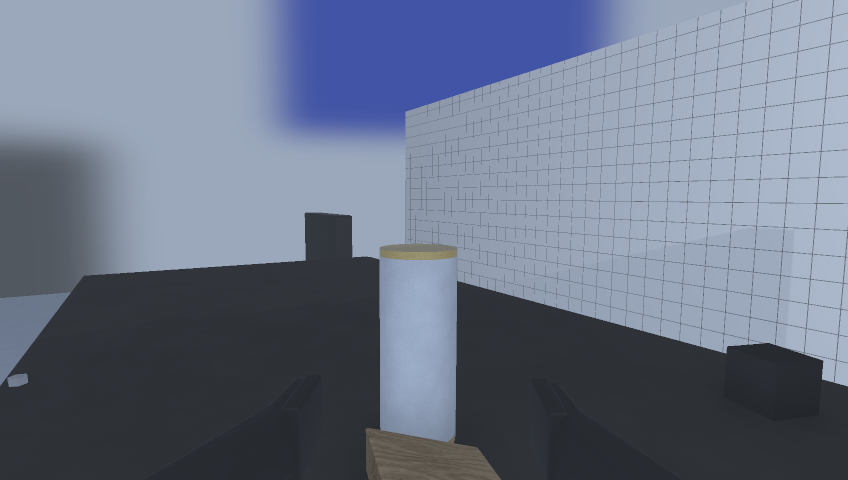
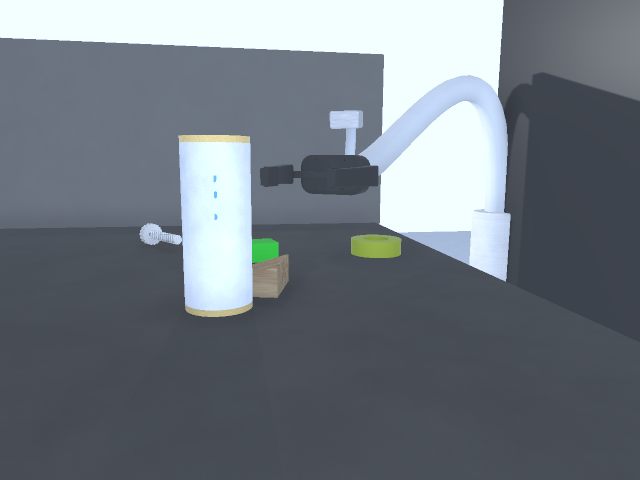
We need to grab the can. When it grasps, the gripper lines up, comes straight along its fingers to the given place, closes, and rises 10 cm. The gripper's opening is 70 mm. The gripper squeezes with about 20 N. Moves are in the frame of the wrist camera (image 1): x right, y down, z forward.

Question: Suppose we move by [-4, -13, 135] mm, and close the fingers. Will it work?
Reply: No.
